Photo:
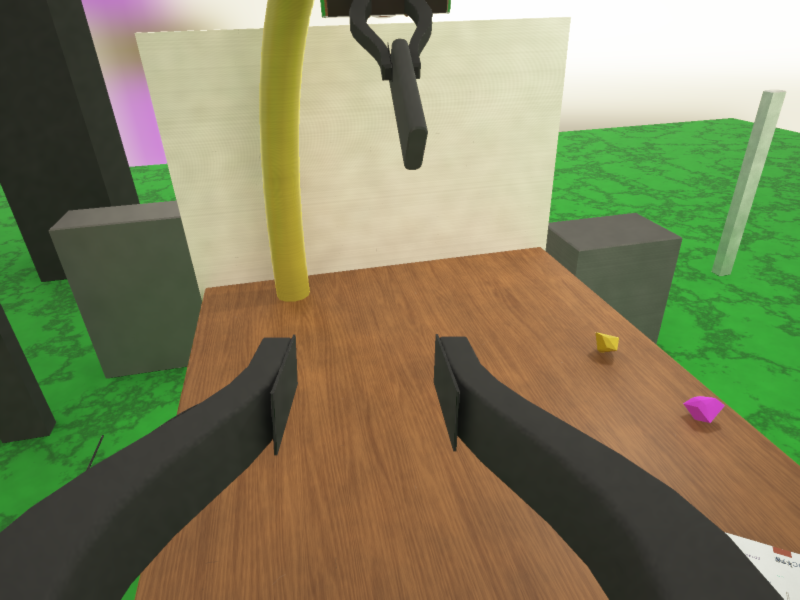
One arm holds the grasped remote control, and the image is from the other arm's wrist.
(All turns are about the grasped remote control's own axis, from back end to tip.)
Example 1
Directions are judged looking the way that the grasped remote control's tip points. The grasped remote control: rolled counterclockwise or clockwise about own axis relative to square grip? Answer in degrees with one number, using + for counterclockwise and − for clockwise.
5.3
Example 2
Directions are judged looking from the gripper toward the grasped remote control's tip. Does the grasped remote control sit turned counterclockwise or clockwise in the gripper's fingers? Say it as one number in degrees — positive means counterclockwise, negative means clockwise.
5.3
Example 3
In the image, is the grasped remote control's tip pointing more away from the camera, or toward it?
toward
